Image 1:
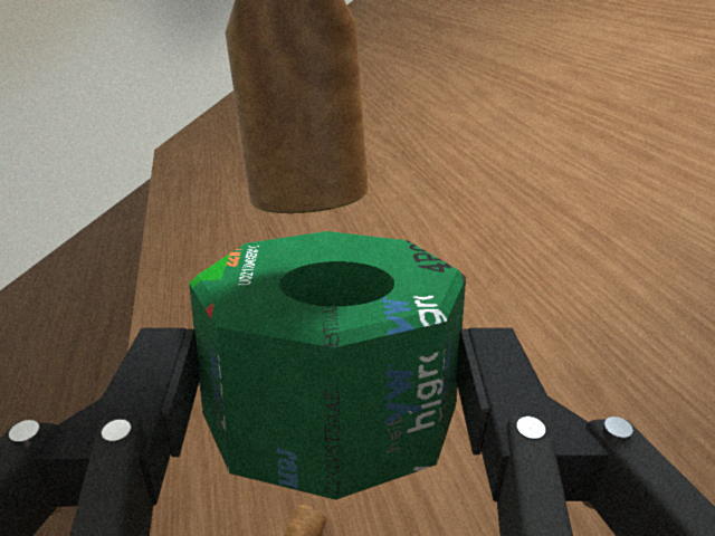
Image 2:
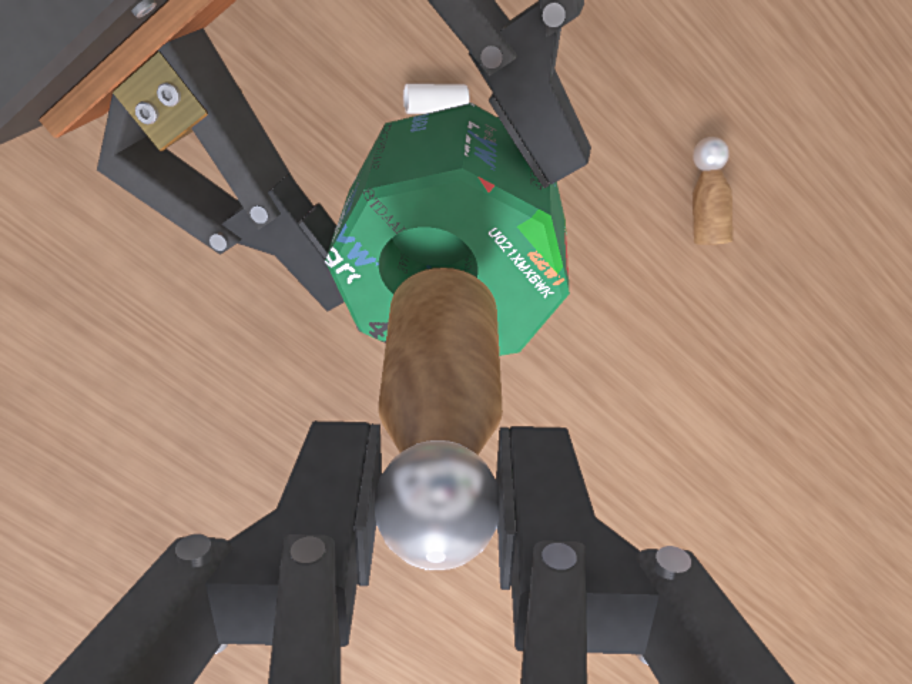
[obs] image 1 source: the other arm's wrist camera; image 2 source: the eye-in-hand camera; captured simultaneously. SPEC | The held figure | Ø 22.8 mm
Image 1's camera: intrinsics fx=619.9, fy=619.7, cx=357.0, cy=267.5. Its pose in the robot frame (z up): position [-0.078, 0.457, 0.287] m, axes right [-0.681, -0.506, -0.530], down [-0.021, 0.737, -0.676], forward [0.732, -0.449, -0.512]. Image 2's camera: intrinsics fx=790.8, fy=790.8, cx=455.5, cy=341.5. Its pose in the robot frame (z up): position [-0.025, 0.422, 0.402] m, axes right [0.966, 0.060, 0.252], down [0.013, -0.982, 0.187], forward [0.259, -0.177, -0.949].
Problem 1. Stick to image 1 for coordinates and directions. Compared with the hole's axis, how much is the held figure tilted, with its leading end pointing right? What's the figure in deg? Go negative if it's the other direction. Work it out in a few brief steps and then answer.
Leading end at (309, 196)
30 mm back along its center line: (291, 30)
If it were straight, that would be at (305, 29)
The difference has a component of 14.4 px left
At about 5.75 px/mm, that's 14.4 / 5.75 = 2.5 mm
Its tail end leans asin(2.5 / 30) = 5° that way, so its leading end points right
=> 5

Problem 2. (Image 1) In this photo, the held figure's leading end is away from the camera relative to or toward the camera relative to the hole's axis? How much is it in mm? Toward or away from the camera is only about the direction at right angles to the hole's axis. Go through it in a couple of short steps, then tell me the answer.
Image 1: leading end at (309, 196), hole at (337, 282)
Image 2: leading end at (443, 311), hole at (428, 269)
Let g be the gap along the axis, d the offset away from image 1's camera, and s the offset to the right in image 1
s ≈ -5.1 mm
In image 1 it looks 16.5 mm out along the axis: 0.92 g + 0.39 d + 0.01 s = 16.5
In image 2 it looks 4.7 mm across the axis (right is positive): 0.73 d - 0.68 s = 4.7
Solving: g = 17.3 mm, d = 1.7 mm
=> away, 1.7 mm
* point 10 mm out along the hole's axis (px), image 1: (336, 234)
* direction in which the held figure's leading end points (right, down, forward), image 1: [0.08, 0.92, 0.37]
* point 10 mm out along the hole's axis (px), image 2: (423, 296)
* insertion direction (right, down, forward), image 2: [0.07, -0.66, 0.75]
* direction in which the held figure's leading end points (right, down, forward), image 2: [0.01, -0.62, 0.78]
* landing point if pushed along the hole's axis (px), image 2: (449, 264)
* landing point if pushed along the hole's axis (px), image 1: (311, 279)
